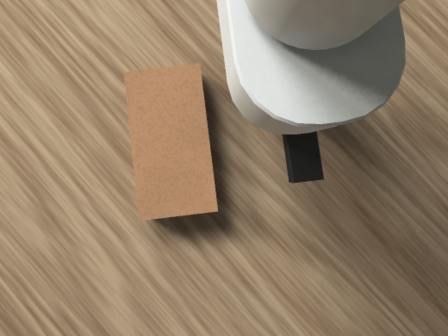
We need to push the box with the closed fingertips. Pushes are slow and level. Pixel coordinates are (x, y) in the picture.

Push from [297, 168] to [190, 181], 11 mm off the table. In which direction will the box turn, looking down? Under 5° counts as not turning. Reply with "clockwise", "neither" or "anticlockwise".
clockwise
